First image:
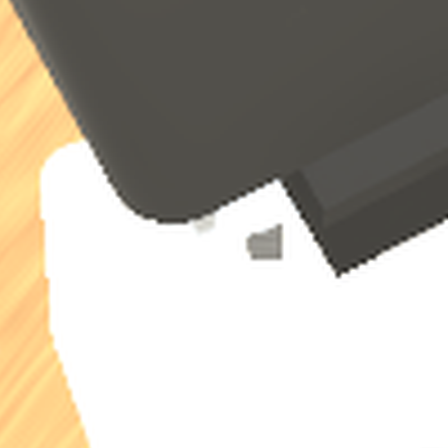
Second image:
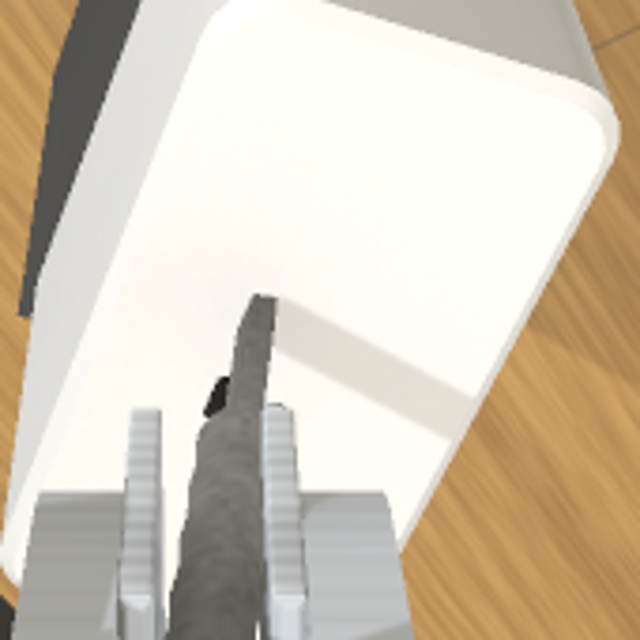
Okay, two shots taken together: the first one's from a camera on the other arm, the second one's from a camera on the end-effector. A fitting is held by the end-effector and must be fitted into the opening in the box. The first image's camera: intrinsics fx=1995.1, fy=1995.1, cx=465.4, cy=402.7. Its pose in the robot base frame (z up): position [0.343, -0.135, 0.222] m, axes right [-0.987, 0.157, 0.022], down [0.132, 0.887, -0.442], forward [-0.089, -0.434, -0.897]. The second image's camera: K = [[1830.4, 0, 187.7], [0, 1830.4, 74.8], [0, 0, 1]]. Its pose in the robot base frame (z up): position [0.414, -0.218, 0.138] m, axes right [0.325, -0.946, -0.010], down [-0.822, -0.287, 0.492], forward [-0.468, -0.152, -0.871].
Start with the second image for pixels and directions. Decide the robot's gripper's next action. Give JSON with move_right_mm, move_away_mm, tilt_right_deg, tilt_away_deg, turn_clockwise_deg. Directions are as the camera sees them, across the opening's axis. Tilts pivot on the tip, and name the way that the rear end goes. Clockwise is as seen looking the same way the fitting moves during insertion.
{"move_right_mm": -2.4, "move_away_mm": 7.5, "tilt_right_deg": 6, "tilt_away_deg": 2, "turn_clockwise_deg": 0}
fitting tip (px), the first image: (266, 254)
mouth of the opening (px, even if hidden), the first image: (338, 243)
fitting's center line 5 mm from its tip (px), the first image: (264, 234)
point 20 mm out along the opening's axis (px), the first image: (331, 139)
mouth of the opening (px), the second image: (223, 399)
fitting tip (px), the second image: (256, 315)
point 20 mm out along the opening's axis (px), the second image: (226, 610)
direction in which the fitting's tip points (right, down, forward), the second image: [0.11, -0.46, 0.88]
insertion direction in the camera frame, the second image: [0.01, -0.49, 0.87]
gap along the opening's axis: 0.2 mm
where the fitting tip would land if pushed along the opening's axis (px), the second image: (256, 313)
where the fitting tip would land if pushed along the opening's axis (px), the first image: (266, 255)
